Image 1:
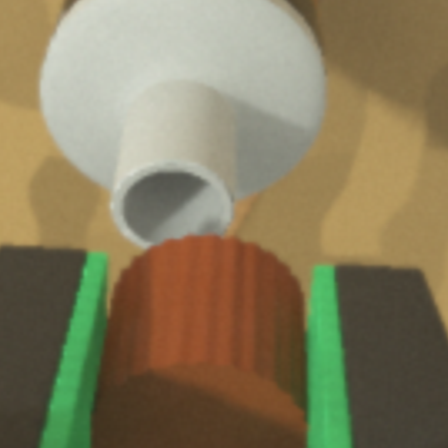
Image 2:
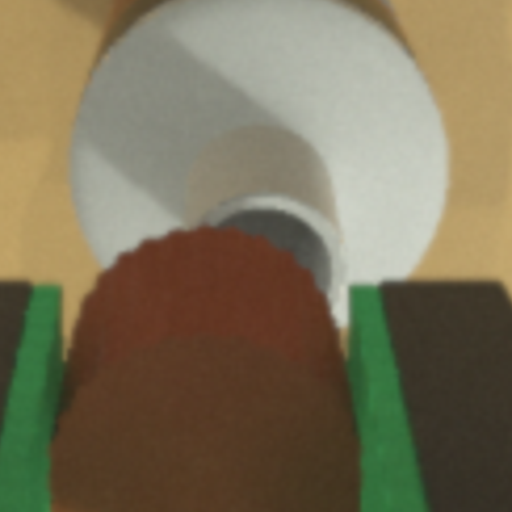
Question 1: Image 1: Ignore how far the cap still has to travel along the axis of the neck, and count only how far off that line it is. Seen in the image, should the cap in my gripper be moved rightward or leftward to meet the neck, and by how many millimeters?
Leftward, 4.3 mm
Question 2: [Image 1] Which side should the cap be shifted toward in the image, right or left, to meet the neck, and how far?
Left, 4.3 mm
